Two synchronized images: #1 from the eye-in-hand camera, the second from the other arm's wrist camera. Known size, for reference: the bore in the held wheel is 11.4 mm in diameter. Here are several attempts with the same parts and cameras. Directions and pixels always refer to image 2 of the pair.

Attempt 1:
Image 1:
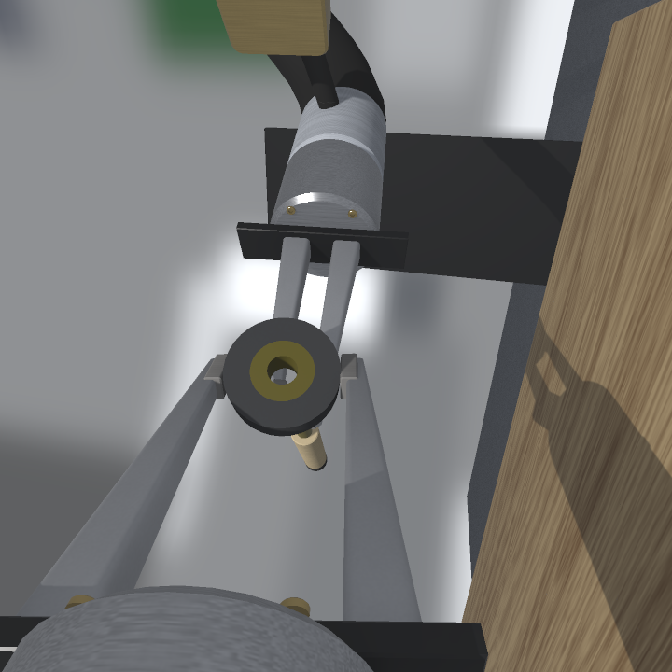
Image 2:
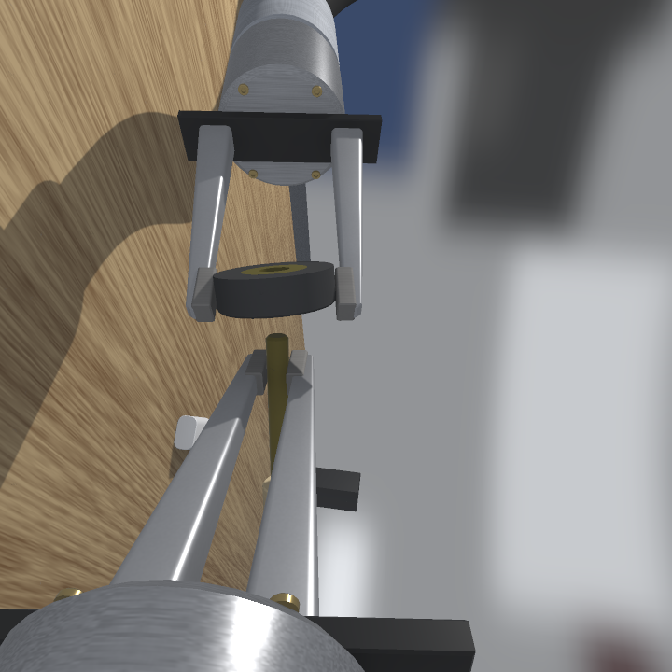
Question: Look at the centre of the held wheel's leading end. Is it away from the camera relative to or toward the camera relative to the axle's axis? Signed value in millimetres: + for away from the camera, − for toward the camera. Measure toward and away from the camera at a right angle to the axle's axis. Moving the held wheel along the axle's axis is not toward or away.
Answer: -1

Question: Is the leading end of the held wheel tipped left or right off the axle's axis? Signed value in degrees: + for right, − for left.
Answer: 4
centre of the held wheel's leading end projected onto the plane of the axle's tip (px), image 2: [278, 336]

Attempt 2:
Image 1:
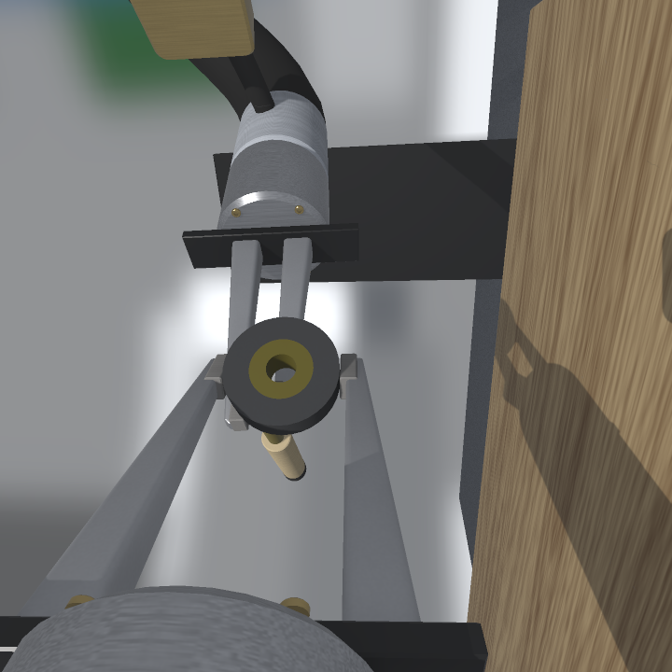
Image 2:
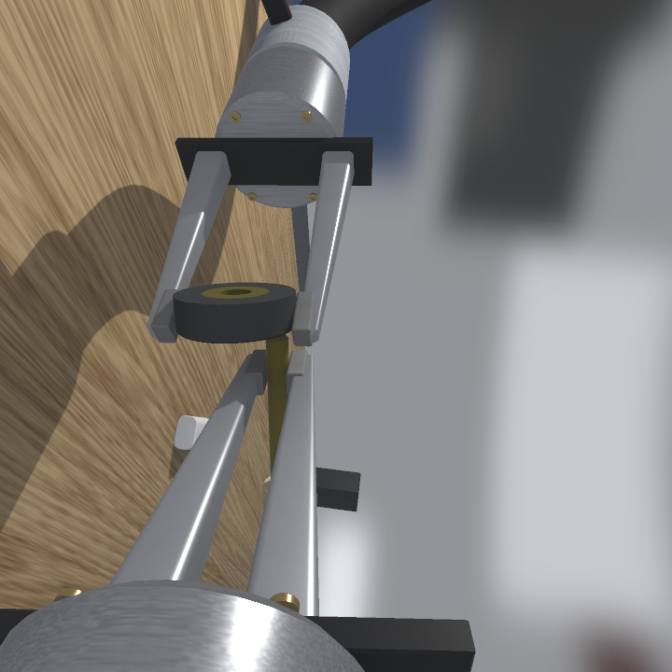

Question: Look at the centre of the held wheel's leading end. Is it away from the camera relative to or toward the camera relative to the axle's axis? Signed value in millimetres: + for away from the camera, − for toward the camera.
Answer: -1

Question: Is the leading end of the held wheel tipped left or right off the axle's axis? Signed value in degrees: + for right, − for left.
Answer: 0
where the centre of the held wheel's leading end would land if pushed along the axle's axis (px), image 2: [238, 337]

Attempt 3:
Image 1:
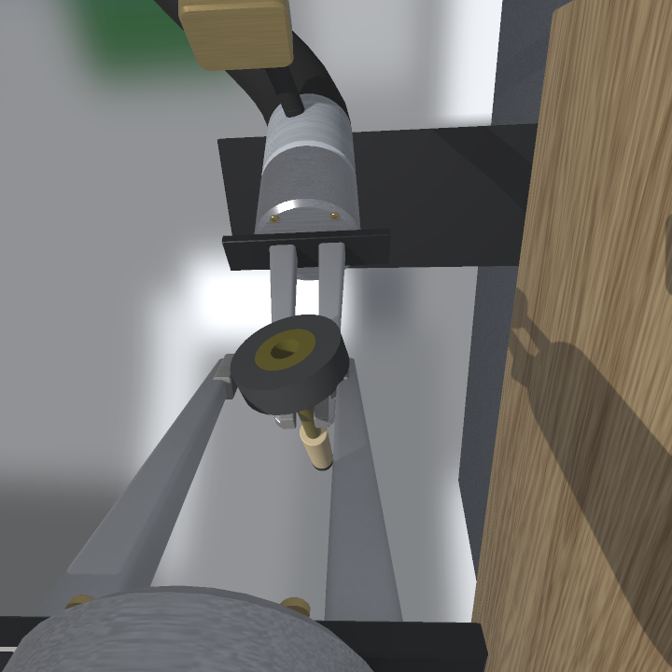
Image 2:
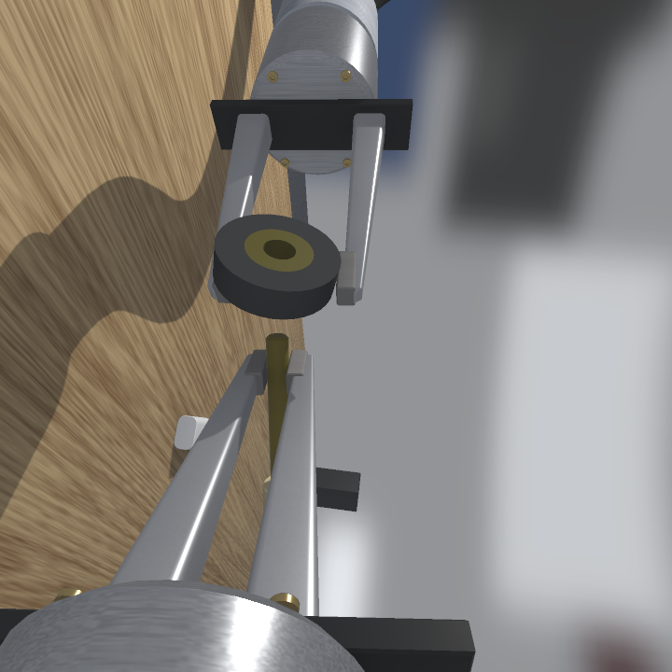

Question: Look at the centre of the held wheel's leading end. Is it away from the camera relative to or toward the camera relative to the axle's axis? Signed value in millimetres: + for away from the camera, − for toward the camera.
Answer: -2

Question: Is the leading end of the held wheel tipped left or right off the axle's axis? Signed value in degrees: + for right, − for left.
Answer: -9
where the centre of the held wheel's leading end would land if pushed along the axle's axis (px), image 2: [276, 336]

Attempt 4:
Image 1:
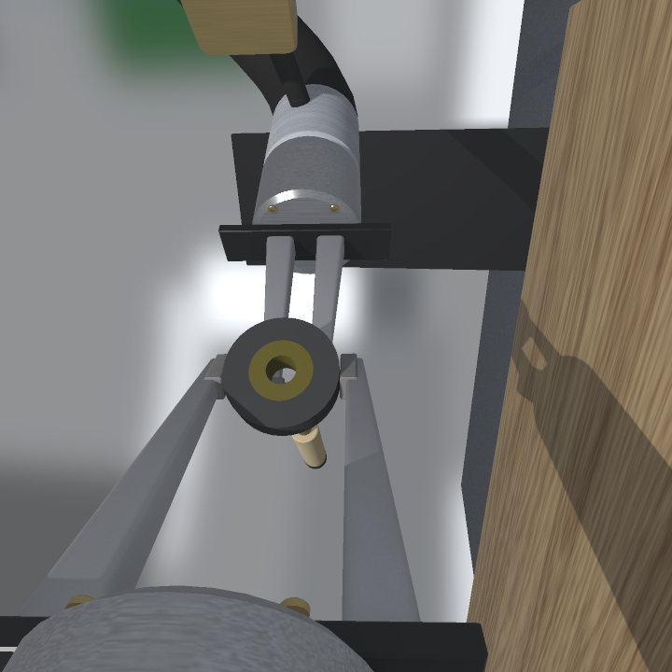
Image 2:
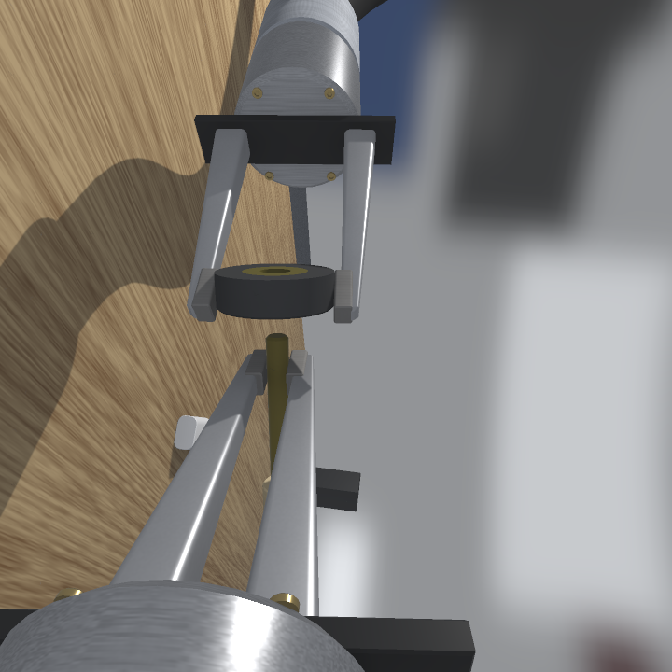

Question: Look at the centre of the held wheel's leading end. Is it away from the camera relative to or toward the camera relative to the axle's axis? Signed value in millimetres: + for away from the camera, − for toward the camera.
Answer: 0

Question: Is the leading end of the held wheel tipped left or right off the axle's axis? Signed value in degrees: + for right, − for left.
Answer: 0
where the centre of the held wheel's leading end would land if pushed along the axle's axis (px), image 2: [277, 335]
